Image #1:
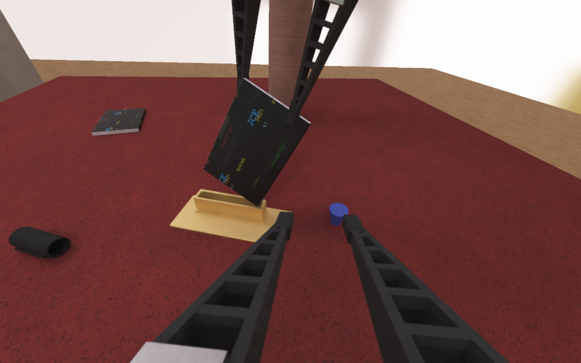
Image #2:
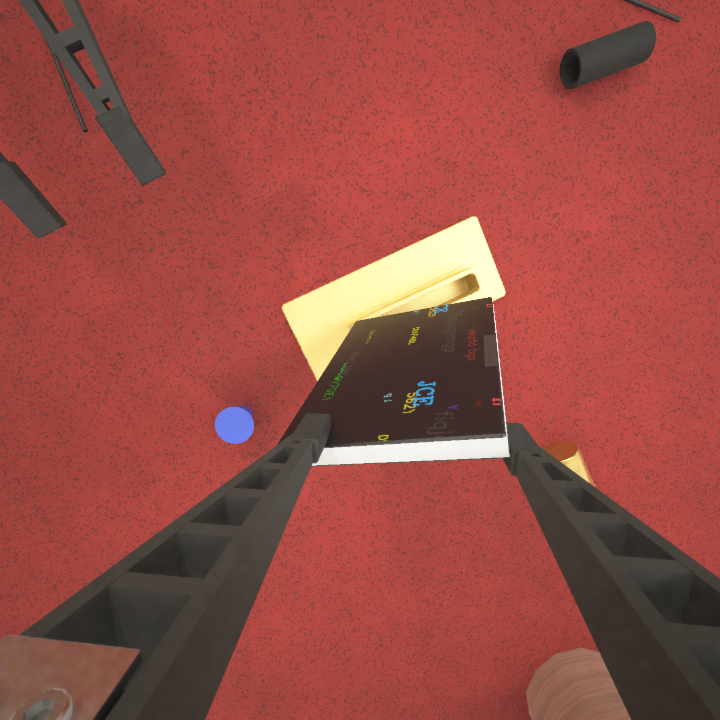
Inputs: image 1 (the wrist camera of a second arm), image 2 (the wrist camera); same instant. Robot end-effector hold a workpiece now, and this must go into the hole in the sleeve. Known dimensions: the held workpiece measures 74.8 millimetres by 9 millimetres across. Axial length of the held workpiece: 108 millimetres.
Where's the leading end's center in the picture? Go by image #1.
(232, 186)
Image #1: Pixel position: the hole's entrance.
(230, 198)
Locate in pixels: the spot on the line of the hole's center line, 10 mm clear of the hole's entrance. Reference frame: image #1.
(229, 192)
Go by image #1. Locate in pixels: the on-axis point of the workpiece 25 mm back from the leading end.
(241, 169)
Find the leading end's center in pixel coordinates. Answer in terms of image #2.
(421, 316)
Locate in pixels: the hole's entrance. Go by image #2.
(417, 308)
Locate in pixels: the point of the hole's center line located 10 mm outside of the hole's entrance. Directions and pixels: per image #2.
(421, 309)
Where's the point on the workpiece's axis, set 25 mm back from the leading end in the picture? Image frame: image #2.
(415, 336)
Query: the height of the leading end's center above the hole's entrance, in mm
17
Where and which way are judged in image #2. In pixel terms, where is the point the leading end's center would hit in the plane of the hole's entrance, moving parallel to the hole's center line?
(414, 315)
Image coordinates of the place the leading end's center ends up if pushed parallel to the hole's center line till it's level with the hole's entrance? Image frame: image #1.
(233, 197)
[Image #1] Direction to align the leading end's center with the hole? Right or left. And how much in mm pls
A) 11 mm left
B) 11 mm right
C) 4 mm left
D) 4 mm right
C
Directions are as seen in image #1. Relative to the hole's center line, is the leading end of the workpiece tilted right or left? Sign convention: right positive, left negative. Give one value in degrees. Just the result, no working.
-28
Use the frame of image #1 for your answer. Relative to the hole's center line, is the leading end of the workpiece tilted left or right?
Left
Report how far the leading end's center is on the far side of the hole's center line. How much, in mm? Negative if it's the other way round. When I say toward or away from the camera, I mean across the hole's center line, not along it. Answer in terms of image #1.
1
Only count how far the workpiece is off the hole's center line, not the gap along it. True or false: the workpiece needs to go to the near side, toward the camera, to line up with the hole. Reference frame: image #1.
True
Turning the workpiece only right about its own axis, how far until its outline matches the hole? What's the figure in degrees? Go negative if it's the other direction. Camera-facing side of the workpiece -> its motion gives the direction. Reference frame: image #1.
10
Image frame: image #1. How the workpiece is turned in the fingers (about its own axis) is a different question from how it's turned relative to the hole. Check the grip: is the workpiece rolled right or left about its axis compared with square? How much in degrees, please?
15° right
